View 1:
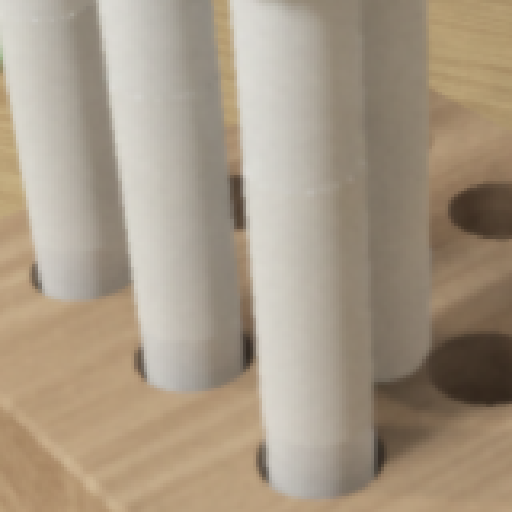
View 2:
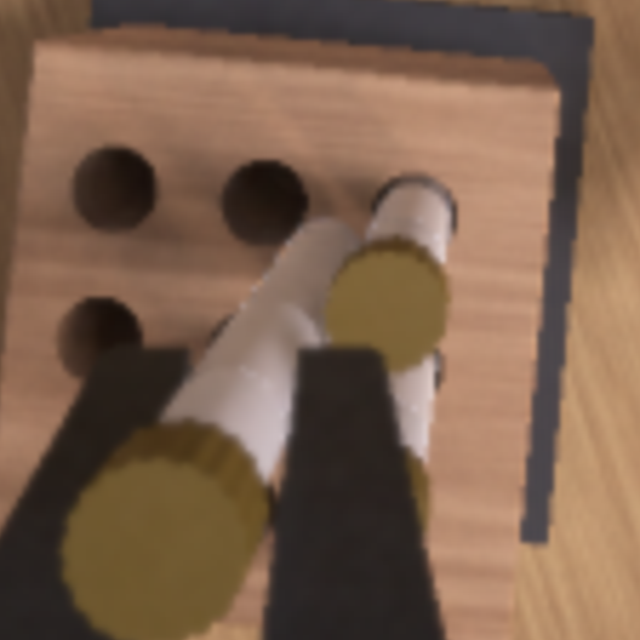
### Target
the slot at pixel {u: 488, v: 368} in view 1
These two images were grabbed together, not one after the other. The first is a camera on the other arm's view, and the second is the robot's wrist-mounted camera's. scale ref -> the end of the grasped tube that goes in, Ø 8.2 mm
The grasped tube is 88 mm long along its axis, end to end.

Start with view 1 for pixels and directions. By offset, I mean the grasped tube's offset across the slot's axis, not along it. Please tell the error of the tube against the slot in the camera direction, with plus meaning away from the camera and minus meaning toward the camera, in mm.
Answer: -2 mm
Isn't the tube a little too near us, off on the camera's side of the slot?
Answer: Yes
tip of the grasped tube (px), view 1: (378, 353)
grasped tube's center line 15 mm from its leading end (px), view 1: (374, 193)
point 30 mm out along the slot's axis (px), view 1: (494, 32)
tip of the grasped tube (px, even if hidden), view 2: (325, 253)
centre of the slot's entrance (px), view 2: (264, 202)
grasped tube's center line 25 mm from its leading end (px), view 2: (297, 301)
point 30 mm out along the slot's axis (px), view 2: (218, 251)
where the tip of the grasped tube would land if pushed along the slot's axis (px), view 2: (327, 248)
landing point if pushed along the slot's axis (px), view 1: (379, 380)
